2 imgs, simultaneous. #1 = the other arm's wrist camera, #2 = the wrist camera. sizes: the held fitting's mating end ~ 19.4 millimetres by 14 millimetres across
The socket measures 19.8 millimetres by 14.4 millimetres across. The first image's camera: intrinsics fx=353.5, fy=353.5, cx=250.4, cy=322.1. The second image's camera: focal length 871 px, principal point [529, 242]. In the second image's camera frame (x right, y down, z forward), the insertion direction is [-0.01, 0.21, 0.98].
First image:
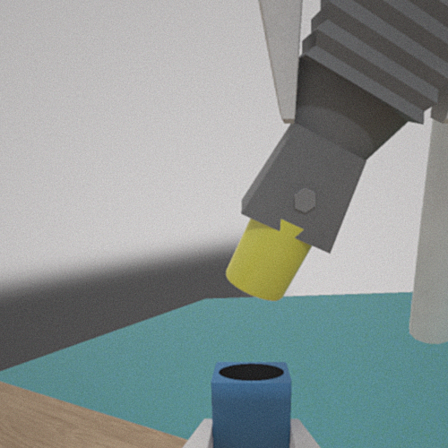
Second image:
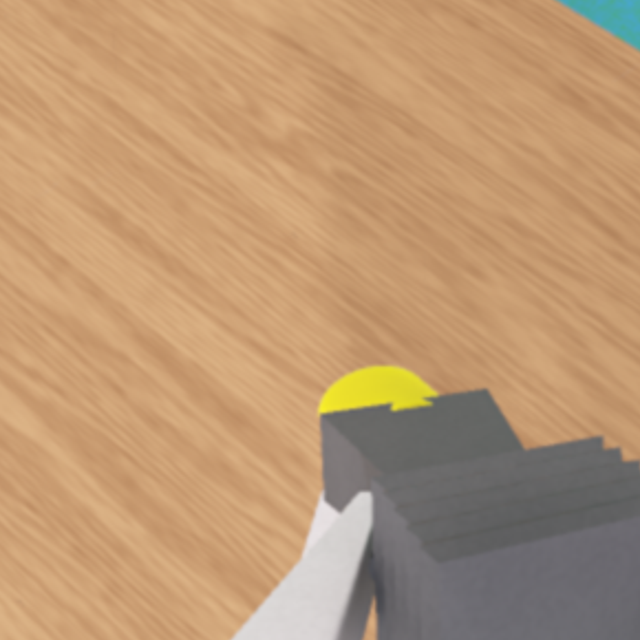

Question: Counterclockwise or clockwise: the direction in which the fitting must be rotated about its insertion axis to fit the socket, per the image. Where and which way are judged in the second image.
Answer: clockwise
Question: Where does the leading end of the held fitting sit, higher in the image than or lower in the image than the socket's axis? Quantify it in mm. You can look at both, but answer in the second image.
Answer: higher, 8.1 mm
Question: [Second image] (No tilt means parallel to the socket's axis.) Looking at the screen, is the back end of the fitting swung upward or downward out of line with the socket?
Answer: downward
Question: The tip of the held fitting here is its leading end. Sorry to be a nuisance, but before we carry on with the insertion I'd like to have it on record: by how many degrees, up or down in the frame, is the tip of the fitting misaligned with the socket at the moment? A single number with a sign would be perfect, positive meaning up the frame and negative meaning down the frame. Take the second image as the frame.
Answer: +18.0°
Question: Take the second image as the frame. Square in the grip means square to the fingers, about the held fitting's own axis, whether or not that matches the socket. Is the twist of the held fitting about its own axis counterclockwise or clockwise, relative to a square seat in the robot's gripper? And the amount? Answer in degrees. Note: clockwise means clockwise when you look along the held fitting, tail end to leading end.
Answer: counterclockwise, 1.1 degrees
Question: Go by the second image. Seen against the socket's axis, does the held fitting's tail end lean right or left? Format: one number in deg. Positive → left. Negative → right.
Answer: -24.4
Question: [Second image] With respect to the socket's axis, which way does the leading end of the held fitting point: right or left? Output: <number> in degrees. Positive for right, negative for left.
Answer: -24.4
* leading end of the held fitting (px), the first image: [254, 285]
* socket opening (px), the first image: [251, 371]
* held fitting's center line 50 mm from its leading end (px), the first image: [342, 114]
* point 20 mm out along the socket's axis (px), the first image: [251, 306]
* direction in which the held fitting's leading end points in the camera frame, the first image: [-0.41, 0.76, 0.50]
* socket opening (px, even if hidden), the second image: [388, 448]
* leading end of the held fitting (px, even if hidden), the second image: [373, 404]
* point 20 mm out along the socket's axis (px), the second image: [371, 451]
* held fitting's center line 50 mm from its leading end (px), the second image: [479, 522]
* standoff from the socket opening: 24.9 mm
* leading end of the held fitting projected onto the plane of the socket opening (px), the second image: [394, 407]
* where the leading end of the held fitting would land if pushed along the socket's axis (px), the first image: [253, 362]
